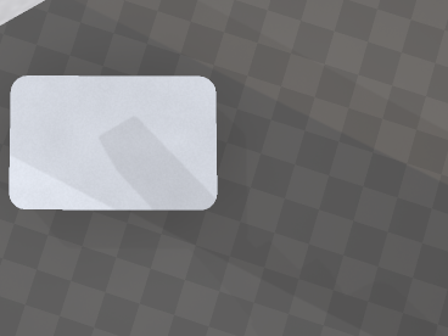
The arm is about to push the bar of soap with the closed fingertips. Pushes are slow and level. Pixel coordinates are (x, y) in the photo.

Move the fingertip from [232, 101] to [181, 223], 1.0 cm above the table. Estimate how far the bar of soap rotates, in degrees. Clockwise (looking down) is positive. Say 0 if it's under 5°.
19
